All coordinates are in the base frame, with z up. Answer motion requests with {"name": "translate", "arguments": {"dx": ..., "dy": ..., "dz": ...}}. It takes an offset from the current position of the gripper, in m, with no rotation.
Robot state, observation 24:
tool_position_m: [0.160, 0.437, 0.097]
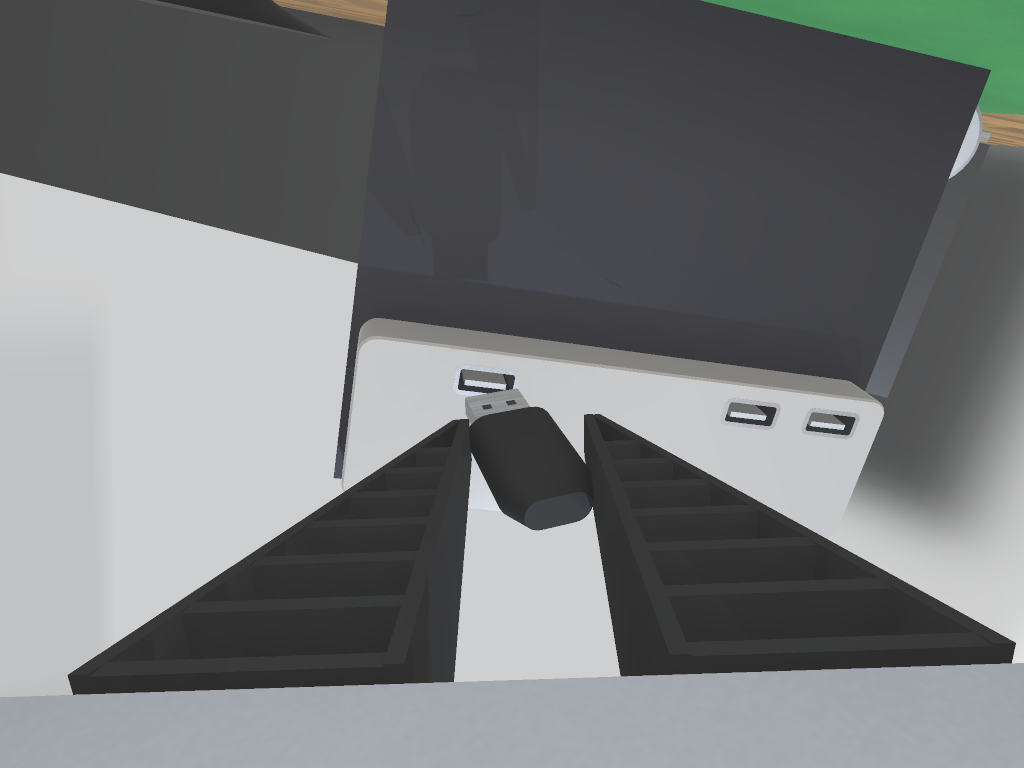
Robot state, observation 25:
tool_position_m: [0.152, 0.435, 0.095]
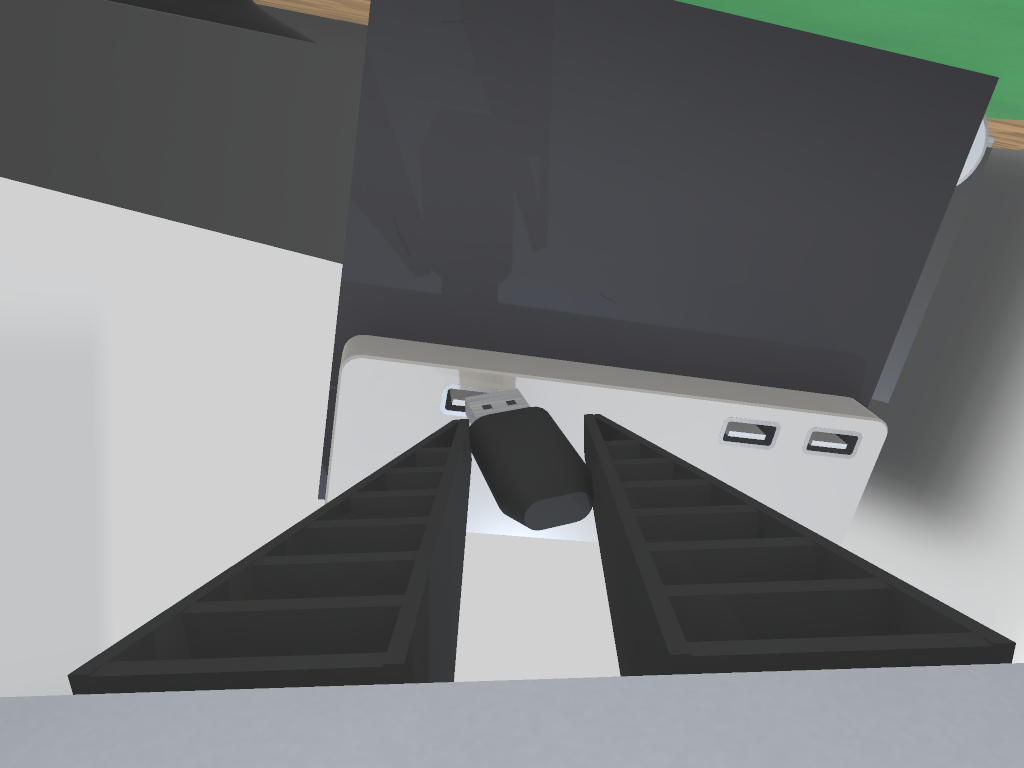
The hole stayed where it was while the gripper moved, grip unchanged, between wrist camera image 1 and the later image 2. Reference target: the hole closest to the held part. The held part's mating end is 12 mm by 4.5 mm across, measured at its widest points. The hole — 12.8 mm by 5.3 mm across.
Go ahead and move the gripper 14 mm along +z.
{"name": "translate", "arguments": {"dx": 0.000, "dy": 0.000, "dz": 0.014}}
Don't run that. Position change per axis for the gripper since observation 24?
[-0.008, -0.002, -0.002]
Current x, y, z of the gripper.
[0.152, 0.435, 0.095]
